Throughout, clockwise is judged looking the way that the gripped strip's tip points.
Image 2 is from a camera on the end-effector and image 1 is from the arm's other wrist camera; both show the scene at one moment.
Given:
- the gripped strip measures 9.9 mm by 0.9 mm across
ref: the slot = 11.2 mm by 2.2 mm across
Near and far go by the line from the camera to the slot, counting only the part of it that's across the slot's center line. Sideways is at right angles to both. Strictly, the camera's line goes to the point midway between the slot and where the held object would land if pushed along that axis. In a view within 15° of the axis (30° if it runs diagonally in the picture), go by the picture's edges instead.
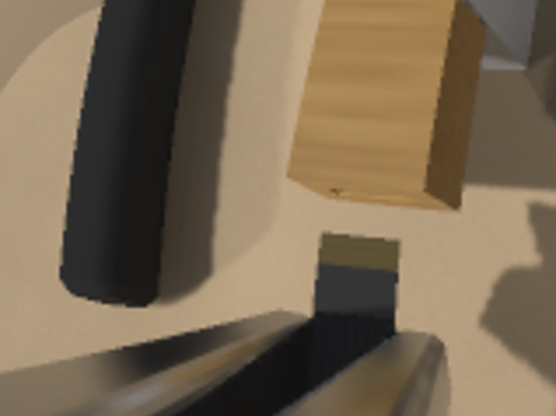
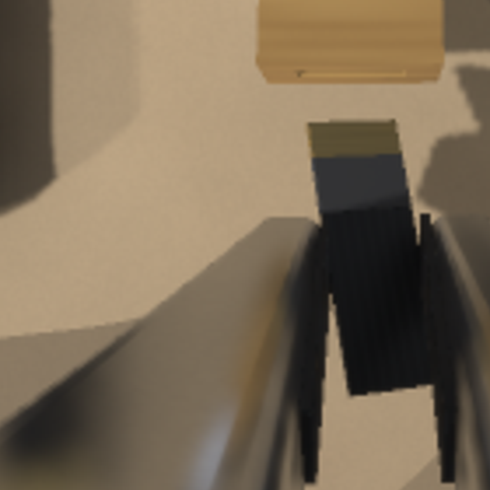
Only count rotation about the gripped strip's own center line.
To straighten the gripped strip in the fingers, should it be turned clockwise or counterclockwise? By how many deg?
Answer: counterclockwise, 19.1°
